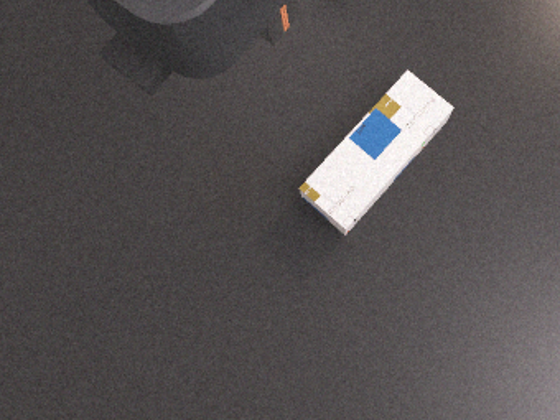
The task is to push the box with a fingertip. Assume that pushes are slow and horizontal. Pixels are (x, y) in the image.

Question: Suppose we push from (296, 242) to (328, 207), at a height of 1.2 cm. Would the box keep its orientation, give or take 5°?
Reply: Yes
